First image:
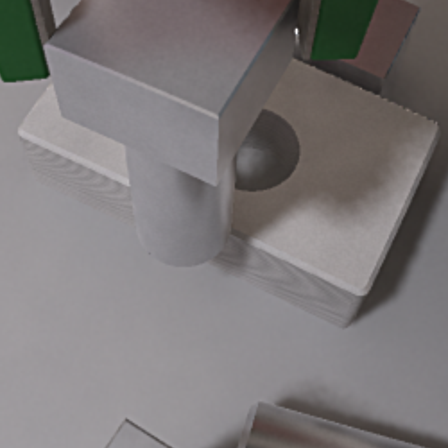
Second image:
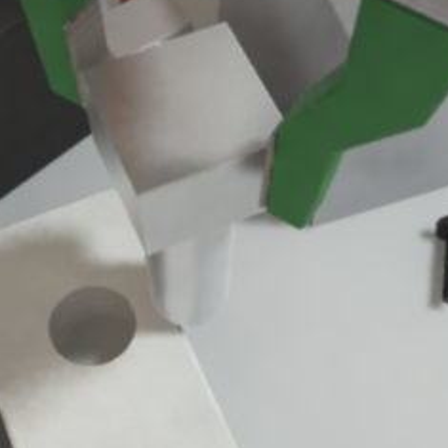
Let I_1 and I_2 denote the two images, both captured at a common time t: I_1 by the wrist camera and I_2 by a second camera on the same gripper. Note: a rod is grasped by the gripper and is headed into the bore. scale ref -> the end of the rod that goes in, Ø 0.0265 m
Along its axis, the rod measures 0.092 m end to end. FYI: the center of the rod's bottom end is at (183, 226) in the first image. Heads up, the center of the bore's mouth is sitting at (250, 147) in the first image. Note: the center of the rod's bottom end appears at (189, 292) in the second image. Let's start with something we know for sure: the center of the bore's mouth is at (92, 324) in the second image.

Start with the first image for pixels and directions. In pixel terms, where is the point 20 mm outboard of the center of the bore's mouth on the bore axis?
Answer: (254, 111)
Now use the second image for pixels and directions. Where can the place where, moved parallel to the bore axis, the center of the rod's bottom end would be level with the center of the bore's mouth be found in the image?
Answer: (189, 298)
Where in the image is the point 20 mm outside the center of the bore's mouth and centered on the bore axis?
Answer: (83, 299)
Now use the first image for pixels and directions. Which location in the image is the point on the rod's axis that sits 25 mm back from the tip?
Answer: (182, 183)
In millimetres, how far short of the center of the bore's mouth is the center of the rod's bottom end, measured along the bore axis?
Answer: 4.5 mm
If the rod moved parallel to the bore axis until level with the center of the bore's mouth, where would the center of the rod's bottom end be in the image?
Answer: (184, 233)
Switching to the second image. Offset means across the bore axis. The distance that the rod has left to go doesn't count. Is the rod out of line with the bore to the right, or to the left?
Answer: right
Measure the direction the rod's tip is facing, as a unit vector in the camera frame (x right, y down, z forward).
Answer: [0.00, 0.35, 0.94]
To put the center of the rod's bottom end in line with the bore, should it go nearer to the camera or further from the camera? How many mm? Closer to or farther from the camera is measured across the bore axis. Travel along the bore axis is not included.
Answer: 3.1 mm nearer
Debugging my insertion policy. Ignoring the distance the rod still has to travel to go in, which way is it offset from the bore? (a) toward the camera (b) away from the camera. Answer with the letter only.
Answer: b
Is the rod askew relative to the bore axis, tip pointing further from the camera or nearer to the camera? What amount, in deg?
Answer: 0°
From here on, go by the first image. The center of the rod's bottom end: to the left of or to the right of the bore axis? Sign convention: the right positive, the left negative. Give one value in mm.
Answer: -18.2
